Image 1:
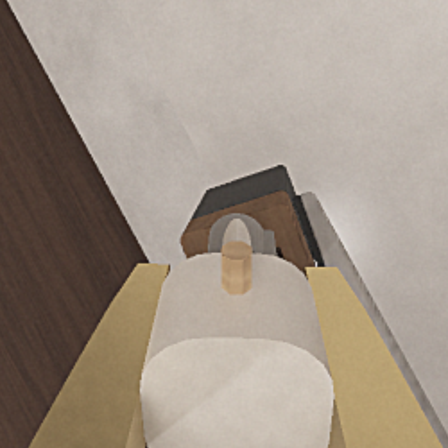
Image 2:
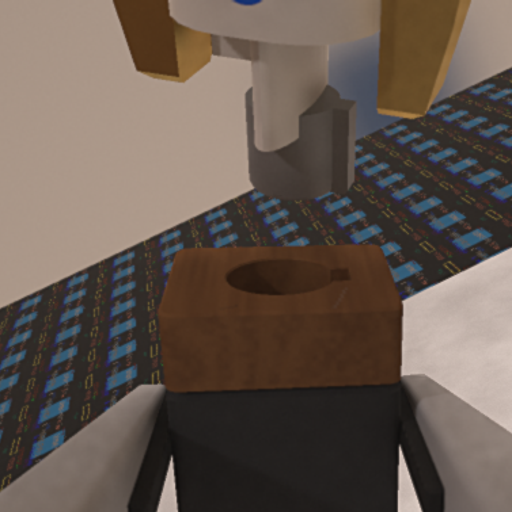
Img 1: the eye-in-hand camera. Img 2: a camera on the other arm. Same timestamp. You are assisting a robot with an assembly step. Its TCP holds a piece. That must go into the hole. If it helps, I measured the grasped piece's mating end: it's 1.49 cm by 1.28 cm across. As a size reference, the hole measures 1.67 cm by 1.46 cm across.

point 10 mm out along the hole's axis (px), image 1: (245, 285)
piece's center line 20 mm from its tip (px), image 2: (291, 40)
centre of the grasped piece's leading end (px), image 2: (294, 180)
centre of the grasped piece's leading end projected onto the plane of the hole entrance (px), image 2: (296, 246)
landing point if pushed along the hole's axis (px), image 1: (240, 219)

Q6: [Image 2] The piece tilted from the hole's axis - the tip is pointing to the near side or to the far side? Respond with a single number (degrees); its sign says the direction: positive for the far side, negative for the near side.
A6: 14
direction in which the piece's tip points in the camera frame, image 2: [-0.04, 0.78, 0.62]

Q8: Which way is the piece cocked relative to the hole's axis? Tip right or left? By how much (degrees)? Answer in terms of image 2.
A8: 0°

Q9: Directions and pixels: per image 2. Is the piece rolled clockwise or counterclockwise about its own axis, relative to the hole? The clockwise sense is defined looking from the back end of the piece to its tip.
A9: clockwise

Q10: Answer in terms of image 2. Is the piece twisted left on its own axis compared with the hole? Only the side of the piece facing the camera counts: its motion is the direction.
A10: yes
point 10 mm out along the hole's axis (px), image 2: (278, 202)
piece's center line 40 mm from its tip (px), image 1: (236, 404)
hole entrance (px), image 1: (248, 265)
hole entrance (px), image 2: (281, 275)

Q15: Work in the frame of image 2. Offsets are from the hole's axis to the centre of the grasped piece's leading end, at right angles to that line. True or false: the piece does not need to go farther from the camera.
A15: True

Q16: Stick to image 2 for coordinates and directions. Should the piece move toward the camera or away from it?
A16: toward
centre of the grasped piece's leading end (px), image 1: (236, 235)
